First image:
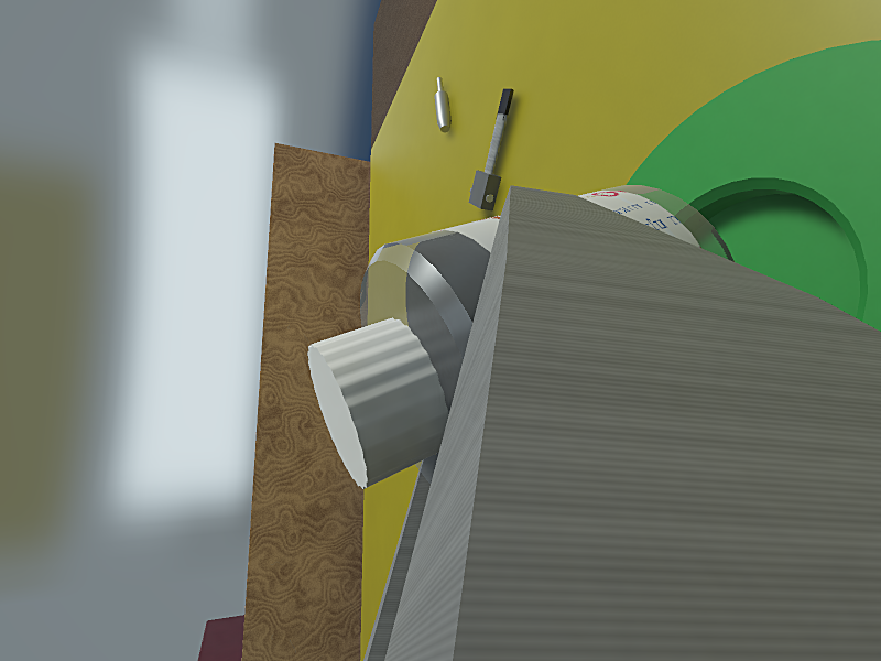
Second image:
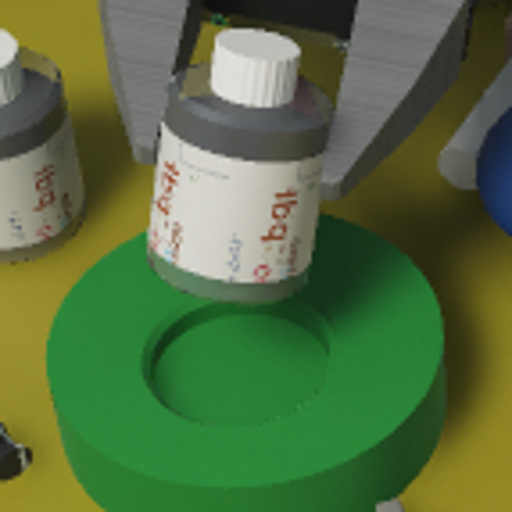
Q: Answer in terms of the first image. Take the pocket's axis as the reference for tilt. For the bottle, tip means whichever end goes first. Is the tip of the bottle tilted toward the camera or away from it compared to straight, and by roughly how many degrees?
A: Away from the camera, 9°

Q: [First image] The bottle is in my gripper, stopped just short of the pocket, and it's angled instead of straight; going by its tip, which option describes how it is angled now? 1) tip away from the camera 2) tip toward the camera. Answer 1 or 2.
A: 1

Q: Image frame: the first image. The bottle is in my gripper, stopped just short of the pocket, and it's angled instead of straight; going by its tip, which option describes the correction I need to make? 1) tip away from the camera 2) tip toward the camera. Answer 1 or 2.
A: 2

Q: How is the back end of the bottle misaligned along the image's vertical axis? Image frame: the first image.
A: Tilted down

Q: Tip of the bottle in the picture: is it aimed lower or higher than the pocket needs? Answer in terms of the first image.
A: higher

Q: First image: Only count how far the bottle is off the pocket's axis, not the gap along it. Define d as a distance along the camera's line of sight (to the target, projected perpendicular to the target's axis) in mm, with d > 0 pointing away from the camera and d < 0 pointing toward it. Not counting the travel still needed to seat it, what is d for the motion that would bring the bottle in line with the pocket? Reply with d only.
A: 3

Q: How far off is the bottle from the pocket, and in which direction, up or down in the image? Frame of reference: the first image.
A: 1 mm down

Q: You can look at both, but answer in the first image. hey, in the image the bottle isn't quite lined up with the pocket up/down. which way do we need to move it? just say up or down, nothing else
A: up

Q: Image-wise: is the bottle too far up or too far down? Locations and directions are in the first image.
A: Too far down
